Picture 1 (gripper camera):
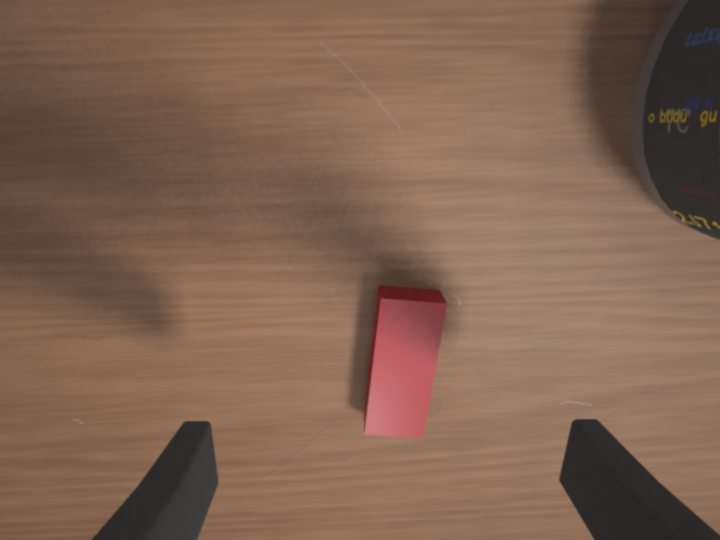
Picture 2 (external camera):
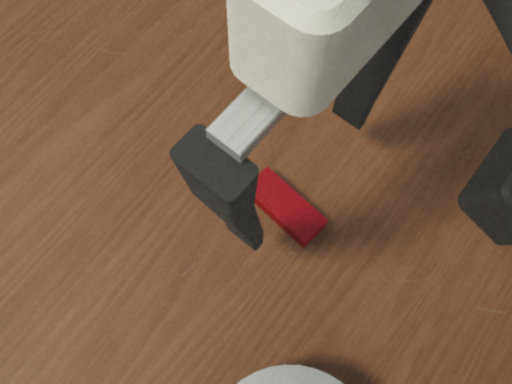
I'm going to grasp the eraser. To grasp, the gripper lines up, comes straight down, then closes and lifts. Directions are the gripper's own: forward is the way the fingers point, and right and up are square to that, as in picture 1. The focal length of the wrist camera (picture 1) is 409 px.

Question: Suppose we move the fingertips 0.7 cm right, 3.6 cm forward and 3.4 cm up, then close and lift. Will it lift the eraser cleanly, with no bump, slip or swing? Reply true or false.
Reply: false
